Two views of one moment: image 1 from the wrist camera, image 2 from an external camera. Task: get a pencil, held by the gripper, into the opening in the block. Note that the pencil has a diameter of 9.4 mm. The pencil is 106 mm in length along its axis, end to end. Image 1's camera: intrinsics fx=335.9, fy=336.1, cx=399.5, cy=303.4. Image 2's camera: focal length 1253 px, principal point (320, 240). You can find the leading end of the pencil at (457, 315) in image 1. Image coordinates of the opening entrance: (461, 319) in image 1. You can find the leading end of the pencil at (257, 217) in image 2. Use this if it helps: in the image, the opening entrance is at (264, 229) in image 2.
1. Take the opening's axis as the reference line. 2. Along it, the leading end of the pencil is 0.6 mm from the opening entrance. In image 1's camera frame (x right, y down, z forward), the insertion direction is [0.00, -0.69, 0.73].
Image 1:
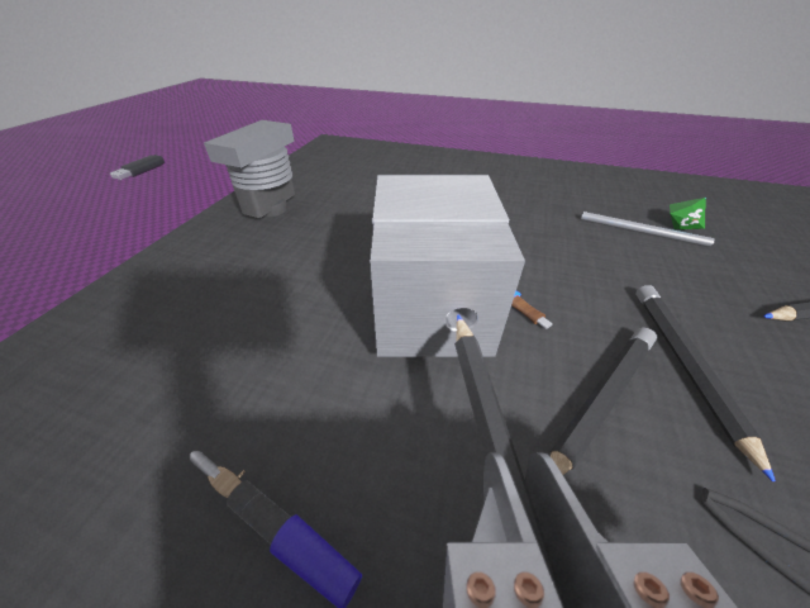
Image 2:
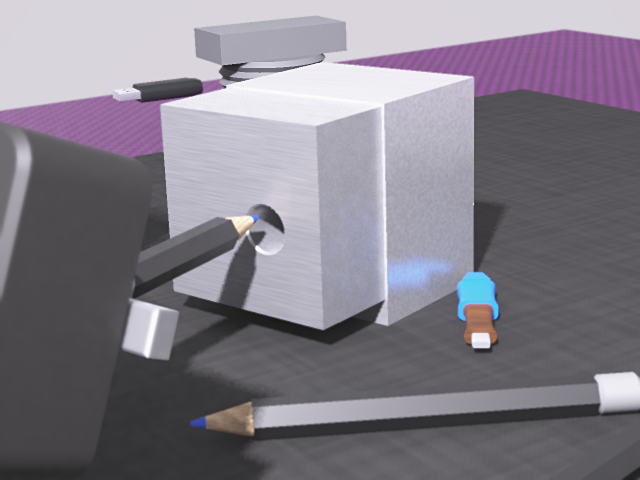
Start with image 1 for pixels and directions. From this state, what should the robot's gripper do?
Swing the pencil's tail end 5 deg left and 3 deg toward the camera, pivoting on its leading end. Move the pencil 3.6 mm away from the camera. Then guide it straight in.
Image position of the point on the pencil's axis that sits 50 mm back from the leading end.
(493, 431)
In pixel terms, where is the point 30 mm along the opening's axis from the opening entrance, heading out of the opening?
(472, 379)
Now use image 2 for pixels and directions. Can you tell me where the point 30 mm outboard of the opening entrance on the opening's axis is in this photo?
(186, 258)
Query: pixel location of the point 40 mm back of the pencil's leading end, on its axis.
(162, 263)
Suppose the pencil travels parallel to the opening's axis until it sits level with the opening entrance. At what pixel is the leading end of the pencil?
(258, 216)
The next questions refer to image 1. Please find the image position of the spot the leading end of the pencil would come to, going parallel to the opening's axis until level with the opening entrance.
(457, 314)
